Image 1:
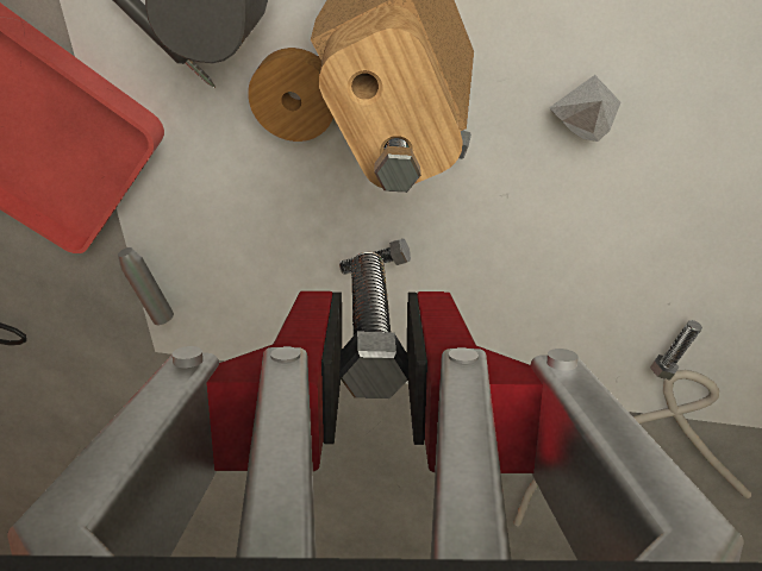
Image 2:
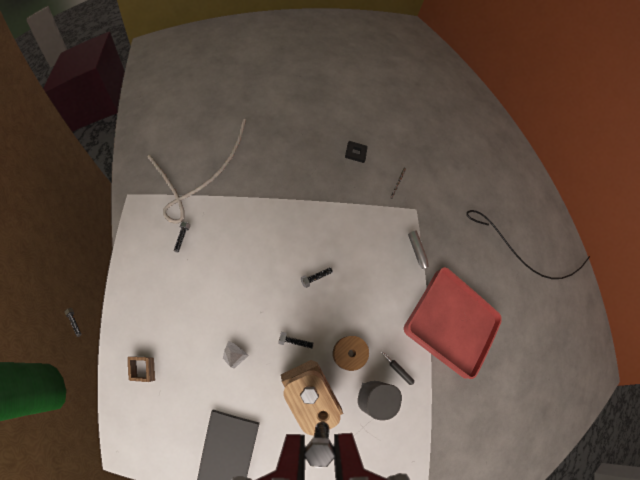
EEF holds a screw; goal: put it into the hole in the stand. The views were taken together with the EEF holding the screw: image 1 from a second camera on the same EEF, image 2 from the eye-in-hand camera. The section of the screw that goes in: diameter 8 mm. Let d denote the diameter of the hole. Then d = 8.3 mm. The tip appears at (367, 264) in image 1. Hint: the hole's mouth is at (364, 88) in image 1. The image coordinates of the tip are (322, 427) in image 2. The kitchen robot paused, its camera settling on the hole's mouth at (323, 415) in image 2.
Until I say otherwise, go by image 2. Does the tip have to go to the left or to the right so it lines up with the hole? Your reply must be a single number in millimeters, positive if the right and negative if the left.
1.0
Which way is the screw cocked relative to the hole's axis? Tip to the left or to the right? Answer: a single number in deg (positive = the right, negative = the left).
3
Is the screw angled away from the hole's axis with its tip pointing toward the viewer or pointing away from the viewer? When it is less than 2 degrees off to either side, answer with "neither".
neither
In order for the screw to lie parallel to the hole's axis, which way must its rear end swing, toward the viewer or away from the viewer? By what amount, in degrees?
0 degrees
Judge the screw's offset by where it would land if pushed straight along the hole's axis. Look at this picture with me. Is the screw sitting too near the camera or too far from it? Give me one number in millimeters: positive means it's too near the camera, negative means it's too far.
+15.7 mm
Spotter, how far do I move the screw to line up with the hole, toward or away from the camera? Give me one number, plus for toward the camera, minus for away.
-15.7 mm
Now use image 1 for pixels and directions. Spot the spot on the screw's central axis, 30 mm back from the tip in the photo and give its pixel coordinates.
(372, 350)
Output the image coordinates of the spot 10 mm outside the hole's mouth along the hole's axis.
(364, 100)
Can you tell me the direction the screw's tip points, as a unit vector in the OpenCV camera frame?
[-0.03, -0.61, 0.79]
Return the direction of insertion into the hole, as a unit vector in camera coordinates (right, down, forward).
[0.01, -0.60, 0.80]
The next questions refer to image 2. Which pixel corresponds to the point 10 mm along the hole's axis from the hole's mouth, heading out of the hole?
(323, 419)
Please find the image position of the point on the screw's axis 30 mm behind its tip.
(320, 448)
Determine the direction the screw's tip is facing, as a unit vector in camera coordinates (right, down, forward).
[0.05, 0.29, 0.95]
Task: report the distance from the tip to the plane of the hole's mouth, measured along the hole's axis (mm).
71.3 mm
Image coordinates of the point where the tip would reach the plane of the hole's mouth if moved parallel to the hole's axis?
(320, 397)
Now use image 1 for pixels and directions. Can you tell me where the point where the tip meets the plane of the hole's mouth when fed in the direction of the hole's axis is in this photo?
(370, 136)
